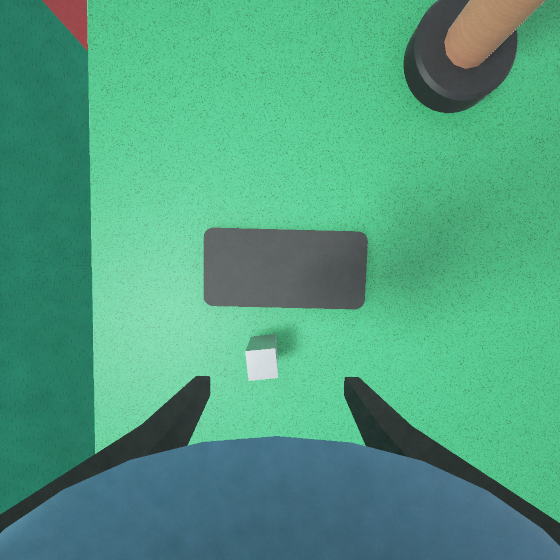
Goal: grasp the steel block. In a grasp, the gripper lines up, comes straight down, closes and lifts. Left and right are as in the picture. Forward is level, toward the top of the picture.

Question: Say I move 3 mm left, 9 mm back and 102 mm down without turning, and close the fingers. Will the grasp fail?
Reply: Yes.

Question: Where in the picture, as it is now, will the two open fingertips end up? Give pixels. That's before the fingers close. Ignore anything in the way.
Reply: (239, 336) and (309, 336)

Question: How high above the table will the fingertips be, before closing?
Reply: 22 mm
